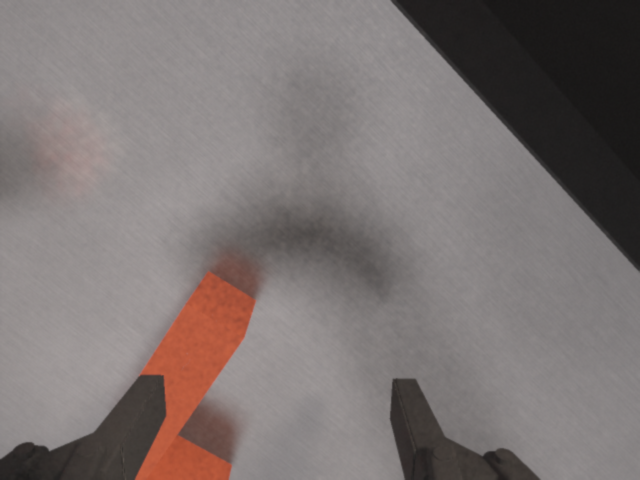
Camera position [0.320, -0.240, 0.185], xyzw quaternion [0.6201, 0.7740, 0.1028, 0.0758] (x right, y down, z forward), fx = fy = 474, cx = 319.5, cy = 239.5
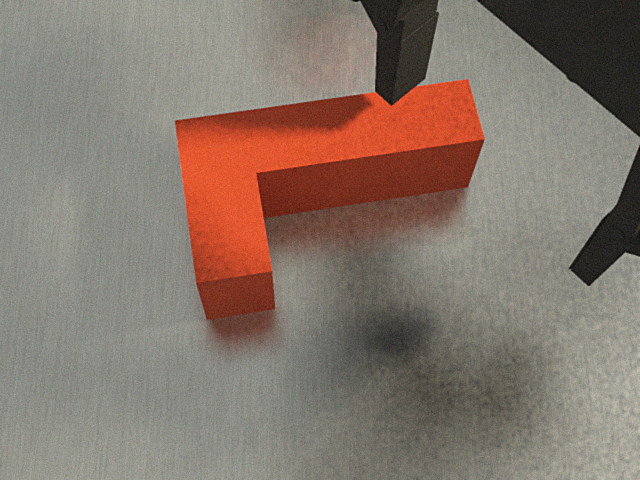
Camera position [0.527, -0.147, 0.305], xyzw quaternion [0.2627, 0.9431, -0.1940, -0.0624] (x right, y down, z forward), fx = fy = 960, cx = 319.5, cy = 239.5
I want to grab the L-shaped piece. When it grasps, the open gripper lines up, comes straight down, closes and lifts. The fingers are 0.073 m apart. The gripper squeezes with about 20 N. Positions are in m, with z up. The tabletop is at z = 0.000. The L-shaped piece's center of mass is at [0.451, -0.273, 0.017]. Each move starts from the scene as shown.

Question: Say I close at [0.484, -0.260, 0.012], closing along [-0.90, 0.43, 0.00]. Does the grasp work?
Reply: Yes

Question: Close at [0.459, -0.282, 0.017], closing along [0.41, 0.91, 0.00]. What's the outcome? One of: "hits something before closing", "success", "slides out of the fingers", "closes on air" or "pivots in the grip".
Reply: hits something before closing

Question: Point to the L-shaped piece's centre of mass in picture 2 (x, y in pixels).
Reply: [303, 178]

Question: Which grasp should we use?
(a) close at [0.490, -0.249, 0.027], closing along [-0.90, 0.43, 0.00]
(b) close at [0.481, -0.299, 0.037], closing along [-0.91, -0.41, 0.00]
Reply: (a)

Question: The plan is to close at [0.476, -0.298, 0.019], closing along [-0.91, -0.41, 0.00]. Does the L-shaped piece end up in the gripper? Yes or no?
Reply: No

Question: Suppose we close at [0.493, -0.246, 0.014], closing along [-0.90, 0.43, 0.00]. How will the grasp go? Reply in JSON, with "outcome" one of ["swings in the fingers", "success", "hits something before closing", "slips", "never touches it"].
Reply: {"outcome": "success"}
